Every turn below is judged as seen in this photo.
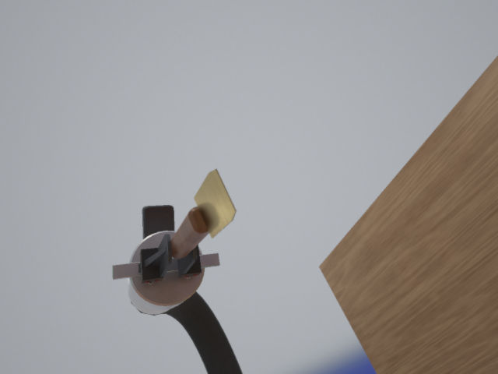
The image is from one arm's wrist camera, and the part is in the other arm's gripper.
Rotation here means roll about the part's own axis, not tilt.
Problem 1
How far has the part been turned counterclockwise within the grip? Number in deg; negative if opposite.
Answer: 17

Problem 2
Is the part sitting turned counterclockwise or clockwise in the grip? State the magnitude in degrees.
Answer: counterclockwise, 17°
